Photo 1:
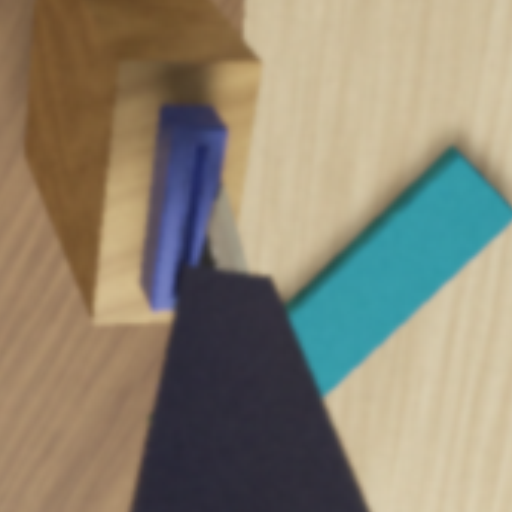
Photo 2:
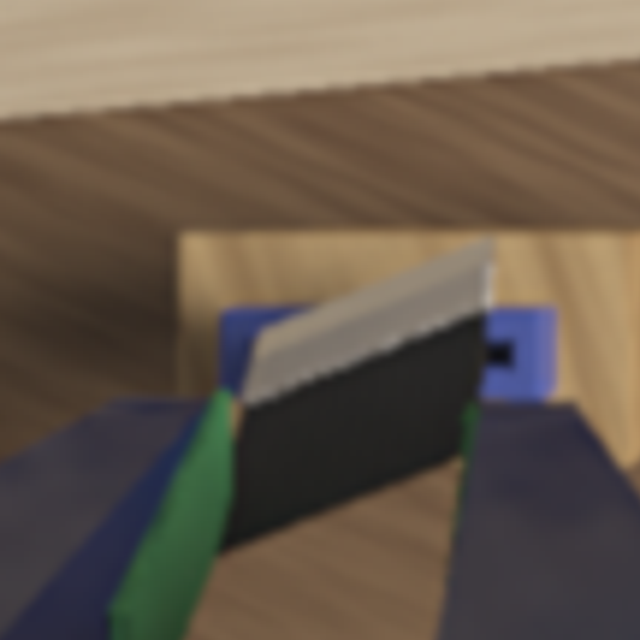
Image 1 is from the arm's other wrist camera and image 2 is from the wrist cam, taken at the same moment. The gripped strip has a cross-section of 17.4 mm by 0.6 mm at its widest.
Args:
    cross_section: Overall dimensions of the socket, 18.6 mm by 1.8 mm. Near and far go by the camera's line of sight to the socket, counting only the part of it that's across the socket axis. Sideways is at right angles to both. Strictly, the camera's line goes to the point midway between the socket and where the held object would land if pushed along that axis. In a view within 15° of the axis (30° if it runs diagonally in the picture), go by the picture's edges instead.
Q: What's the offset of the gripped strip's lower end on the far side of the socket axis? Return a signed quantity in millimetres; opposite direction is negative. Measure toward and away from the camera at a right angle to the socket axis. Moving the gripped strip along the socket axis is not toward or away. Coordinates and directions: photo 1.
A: 3.5
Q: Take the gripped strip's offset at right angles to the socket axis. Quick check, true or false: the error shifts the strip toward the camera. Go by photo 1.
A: False
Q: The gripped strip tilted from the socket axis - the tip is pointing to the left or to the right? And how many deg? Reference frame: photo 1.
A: Right, 25°
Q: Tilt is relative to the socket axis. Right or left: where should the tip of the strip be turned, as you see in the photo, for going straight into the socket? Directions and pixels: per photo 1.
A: left
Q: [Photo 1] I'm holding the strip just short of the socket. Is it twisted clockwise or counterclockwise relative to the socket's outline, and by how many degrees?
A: Counterclockwise, 22 degrees.
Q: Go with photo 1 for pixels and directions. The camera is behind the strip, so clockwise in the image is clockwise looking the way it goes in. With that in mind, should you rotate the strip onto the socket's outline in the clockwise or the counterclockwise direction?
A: Rotate it in the clockwise direction.
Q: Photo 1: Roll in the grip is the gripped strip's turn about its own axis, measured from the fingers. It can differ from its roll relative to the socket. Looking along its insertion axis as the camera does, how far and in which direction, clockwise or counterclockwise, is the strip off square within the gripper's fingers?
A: It's 25° counterclockwise off square in the fingers.
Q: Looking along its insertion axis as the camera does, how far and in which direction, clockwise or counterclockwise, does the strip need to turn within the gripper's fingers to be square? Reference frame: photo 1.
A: It needs to turn 25° clockwise in the fingers.
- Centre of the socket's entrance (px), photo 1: (189, 223)
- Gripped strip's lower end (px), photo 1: (240, 247)
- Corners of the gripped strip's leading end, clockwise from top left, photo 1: (219, 182), (224, 181), (260, 308), (255, 309)
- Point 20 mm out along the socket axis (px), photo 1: (244, 317)
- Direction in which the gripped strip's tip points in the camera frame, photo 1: [0.17, -0.60, 0.78]
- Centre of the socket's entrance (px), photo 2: (378, 354)
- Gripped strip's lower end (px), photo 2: (377, 287)
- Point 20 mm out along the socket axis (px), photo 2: (297, 376)
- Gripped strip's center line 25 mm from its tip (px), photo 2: (342, 484)
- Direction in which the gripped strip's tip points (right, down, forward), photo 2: [0.00, -0.31, 0.95]
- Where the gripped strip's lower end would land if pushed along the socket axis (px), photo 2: (391, 285)
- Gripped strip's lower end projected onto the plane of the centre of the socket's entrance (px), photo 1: (229, 229)
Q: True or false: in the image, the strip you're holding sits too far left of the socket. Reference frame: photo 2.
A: False
